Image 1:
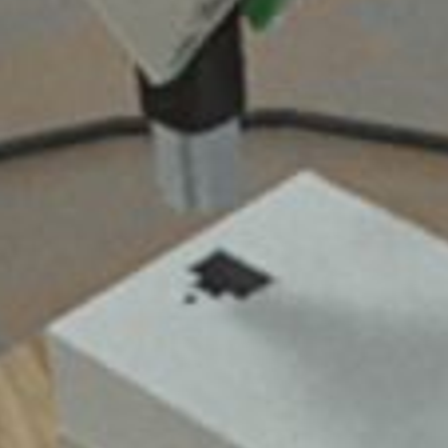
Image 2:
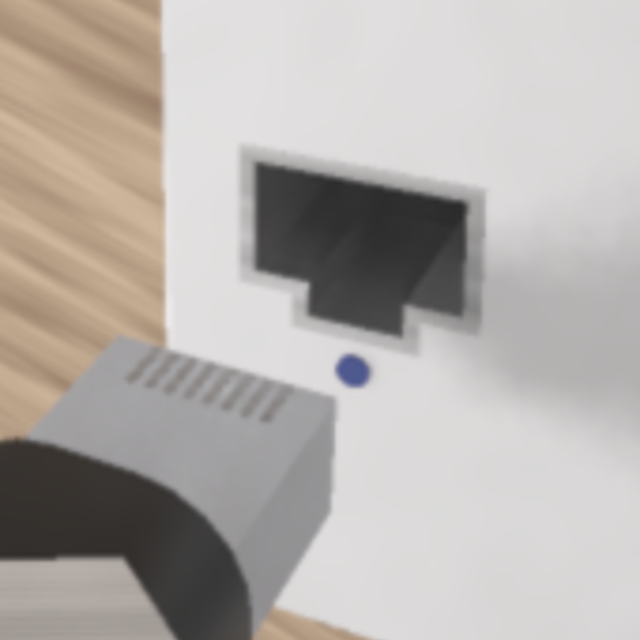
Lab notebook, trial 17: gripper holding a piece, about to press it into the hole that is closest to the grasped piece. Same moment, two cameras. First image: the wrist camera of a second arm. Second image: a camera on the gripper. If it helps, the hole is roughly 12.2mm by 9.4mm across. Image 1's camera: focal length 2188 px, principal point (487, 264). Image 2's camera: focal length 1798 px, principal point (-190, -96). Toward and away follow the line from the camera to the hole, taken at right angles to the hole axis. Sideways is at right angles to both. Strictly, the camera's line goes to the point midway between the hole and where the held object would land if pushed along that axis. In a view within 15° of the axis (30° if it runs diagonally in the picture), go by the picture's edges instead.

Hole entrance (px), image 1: (230, 274)
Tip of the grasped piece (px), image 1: (201, 192)
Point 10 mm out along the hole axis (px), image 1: (226, 221)
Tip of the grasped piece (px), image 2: (224, 418)
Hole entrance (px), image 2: (356, 237)
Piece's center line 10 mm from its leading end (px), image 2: (143, 524)
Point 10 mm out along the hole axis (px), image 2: (296, 316)
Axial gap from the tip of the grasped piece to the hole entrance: 16 mm
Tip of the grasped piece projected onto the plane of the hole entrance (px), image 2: (329, 280)
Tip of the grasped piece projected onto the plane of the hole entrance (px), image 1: (209, 280)

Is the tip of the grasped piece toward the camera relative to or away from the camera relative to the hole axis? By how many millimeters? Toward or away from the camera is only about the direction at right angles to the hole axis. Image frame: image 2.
Away, 3 mm

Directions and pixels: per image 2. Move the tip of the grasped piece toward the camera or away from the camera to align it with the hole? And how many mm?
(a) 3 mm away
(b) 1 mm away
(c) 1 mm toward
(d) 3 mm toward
d

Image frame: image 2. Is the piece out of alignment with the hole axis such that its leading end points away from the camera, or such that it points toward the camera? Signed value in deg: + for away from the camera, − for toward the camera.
0

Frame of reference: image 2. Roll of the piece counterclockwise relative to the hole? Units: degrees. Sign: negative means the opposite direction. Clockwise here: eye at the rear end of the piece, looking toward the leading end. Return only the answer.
-2
